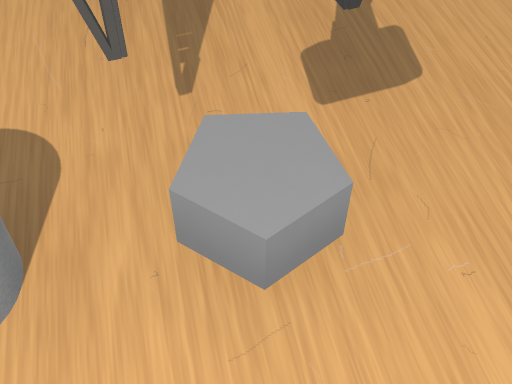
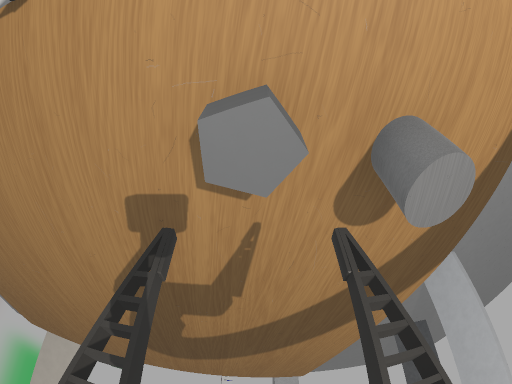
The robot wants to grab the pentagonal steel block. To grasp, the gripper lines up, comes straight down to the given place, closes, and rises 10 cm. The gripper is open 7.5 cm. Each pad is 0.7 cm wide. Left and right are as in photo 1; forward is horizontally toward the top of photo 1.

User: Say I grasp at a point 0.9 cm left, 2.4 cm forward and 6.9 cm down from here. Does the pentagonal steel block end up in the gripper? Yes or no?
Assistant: No
